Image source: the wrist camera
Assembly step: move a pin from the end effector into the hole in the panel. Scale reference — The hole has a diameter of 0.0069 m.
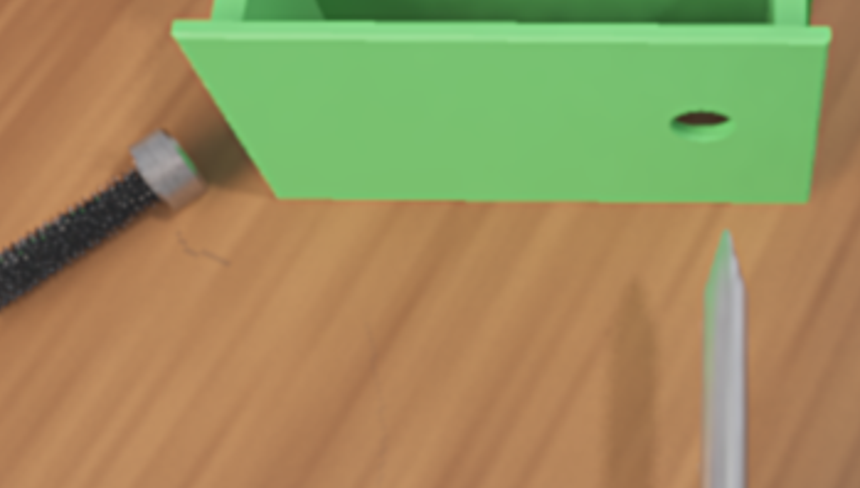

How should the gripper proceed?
Move the pin 2.6 mm to the left and 1.2 mm nearer to the camera. Then guide it straight in.
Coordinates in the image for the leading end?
[726, 231]
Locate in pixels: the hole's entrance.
[702, 126]
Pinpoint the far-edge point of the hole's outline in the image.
[702, 141]
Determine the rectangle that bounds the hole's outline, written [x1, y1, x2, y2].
[669, 110, 735, 141]
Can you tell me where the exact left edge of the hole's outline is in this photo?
[668, 125]
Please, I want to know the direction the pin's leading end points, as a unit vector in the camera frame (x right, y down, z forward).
[0.01, -0.89, 0.45]
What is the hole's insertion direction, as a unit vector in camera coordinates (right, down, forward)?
[0.01, -0.89, 0.45]
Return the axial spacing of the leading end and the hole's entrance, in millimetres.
11.4
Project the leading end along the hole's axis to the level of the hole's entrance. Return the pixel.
[727, 131]
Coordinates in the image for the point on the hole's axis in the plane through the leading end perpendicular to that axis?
[700, 225]
